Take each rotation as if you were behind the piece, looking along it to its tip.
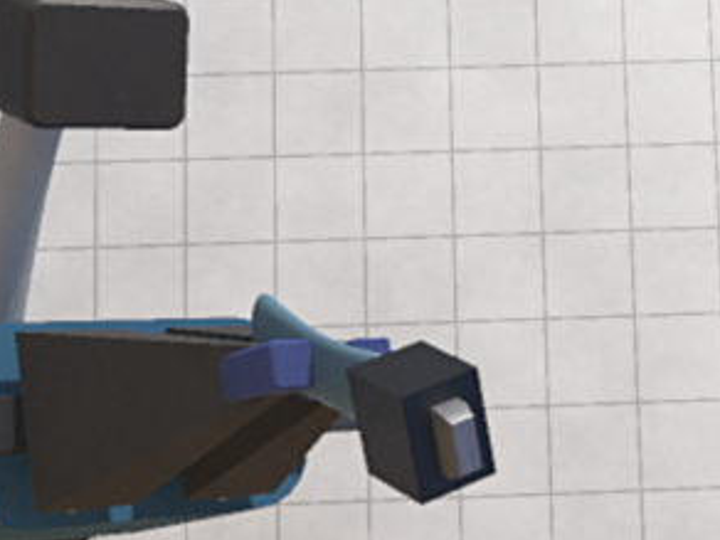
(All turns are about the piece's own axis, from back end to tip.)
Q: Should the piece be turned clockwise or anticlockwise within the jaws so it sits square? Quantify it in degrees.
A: 18° anticlockwise
